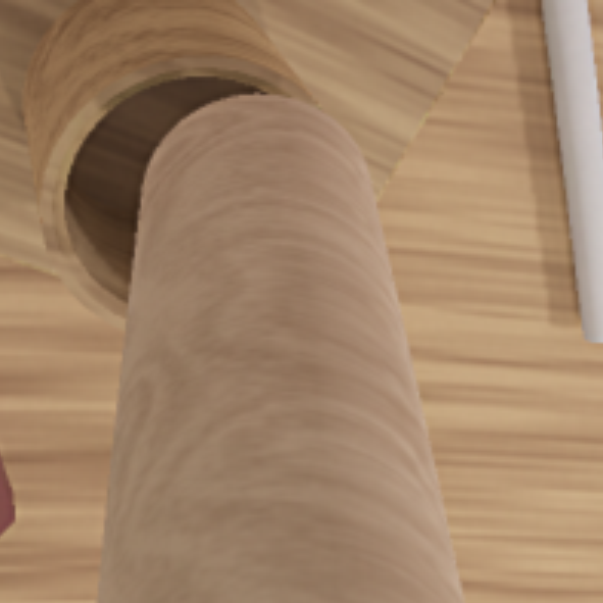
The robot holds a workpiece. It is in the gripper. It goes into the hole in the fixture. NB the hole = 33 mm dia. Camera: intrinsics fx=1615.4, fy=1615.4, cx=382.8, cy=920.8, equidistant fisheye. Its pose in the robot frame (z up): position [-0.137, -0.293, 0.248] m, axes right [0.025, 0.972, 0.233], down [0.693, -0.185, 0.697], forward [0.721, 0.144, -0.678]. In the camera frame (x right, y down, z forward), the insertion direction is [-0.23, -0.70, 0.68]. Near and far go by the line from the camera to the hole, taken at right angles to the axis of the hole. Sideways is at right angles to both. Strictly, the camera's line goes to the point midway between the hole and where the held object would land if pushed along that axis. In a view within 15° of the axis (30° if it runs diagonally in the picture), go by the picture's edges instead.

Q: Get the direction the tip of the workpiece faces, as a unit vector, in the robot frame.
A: [-0.01, 0.15, -0.99]
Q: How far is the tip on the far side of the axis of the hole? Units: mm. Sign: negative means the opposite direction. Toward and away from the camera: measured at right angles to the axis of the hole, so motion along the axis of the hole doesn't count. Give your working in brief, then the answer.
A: Tip at [256, 194], hole at [197, 203]
Gap along the axis ≈ 8.6 mm
Pushed straight in, it lands at [245, 172]
Its miss has a component of 8.0 px towards the camera
Scale that way ≈ 7.29 px/mm
Offset = 8.0 / 7.29 = 1.1 mm
So: -1.1
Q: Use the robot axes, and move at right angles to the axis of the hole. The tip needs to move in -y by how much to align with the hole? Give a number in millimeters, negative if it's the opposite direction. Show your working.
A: Move right ≈ -7.0 mm, along [-0.32, 0.95, 0.00]
Move away from the camera ≈ 1.1 mm, along [0.95, 0.32, 0.00]
y: -7.0 × 0.95 + 1.1 × 0.32 = -6.3 mm
So: 6.3
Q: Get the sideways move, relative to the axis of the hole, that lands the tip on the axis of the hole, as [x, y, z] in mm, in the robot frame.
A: [3.3, -6.3, 0.0]
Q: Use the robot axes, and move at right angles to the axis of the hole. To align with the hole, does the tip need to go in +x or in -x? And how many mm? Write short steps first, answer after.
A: Move right ≈ -7.0 mm, along [-0.32, 0.95, 0.00]
Move away from the camera ≈ 1.1 mm, along [0.95, 0.32, 0.00]
x: -7.0 × -0.32 + 1.1 × 0.95 = 3.3 mm
So: +x, 3.3 mm
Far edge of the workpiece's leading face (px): [292, 274]
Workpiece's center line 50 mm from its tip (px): [266, 381]
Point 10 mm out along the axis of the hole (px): [208, 230]
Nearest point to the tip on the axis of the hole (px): [206, 226]
